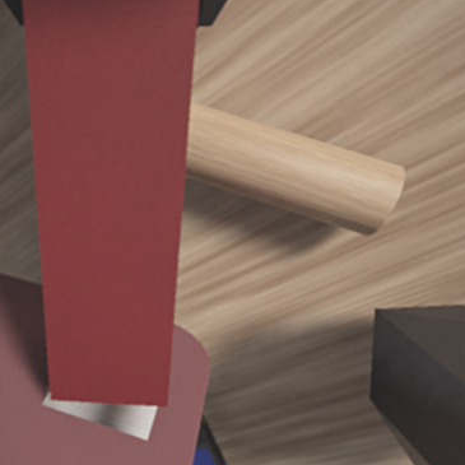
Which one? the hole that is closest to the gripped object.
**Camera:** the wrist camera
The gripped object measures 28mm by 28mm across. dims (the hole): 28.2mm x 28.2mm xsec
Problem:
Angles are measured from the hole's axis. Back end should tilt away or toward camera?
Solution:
toward
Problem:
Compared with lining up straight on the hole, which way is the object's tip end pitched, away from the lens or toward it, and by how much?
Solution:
Toward the lens, 6.8°
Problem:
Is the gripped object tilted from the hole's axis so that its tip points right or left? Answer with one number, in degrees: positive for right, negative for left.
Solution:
7.7
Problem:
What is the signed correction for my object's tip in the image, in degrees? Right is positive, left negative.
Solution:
-7.7°
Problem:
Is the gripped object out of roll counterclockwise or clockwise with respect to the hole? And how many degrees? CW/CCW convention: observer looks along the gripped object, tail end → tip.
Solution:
counterclockwise, 12.3°
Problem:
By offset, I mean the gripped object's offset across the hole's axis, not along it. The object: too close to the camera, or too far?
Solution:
Too far
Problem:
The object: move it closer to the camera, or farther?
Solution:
Closer
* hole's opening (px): [108, 382]
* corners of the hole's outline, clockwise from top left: [78, 336], [170, 364], [147, 439], [37, 403]
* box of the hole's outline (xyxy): [37, 336, 170, 439]
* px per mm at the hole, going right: 3.7
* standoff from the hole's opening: 3.7 mm
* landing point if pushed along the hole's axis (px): [111, 378]
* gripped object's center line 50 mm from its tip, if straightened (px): [144, 191]
